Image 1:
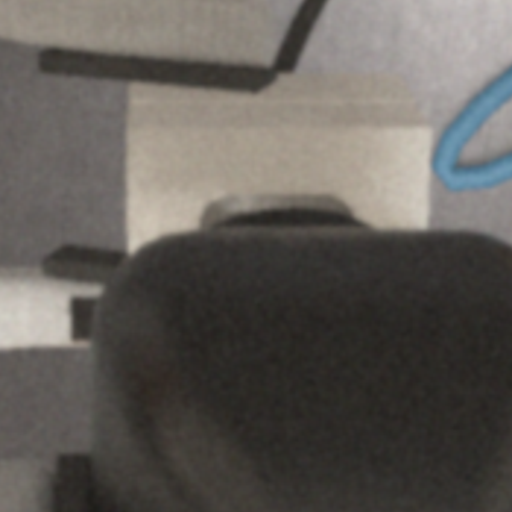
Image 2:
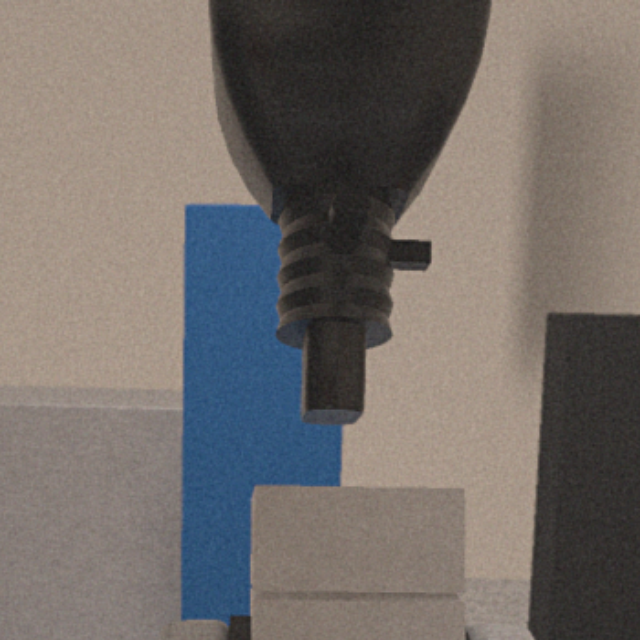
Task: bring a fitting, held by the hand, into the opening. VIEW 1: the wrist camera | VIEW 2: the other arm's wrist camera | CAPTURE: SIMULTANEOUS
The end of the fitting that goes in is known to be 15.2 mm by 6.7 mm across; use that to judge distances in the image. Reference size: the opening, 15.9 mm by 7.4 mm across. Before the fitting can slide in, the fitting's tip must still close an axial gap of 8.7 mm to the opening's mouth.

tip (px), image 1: (283, 243)
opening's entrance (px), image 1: (277, 231)
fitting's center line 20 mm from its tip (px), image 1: (300, 324)
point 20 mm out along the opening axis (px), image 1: (293, 302)
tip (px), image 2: (331, 417)
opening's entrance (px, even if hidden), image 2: (345, 494)
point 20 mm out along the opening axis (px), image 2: (347, 320)
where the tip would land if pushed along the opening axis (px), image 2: (330, 494)
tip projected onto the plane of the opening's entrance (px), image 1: (277, 215)
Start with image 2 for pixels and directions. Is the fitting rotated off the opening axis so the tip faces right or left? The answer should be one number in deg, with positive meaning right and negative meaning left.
-1
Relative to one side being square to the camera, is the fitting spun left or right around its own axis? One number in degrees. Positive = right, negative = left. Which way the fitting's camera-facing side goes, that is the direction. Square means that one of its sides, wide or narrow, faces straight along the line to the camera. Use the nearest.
4
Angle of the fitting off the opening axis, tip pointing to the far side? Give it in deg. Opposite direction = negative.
0
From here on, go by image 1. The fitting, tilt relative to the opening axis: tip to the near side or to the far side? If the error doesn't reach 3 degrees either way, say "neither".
neither
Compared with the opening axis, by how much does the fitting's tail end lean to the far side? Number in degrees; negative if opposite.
1
